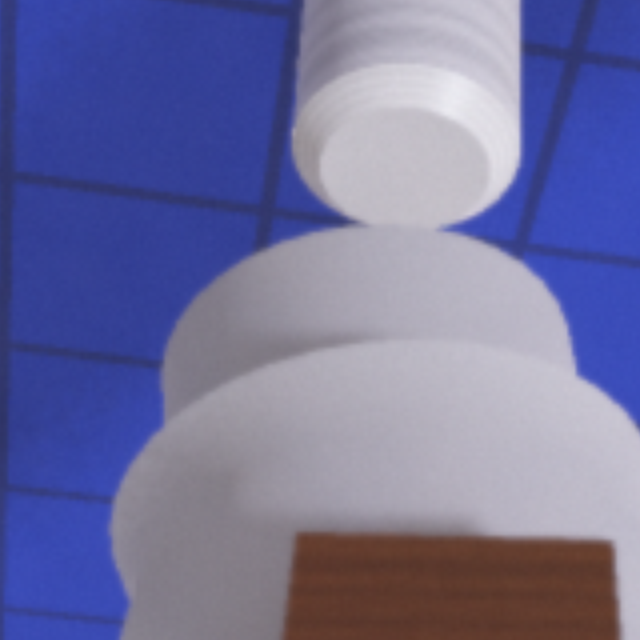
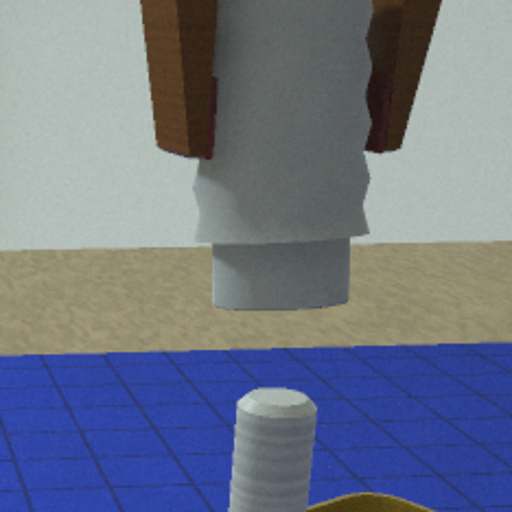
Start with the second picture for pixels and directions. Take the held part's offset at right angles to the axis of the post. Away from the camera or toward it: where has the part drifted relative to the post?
Toward it
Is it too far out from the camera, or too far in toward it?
Too far in toward the camera, 3 mm.
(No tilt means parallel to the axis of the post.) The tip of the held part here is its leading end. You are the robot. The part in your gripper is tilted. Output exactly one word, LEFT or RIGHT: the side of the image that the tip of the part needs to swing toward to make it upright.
LEFT
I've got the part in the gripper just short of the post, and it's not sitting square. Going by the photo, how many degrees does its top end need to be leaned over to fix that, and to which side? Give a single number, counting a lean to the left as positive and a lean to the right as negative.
-5.0°
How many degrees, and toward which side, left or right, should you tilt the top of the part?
5.0 degrees, right
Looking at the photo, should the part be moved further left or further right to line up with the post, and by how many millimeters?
Further right, 1 mm
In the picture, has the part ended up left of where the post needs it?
Yes
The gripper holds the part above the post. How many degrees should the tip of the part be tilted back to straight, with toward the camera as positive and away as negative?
-6.0°
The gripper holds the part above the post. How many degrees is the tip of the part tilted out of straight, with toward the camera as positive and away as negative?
+6.0°
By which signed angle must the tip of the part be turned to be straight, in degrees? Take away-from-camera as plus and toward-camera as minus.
+6.0°
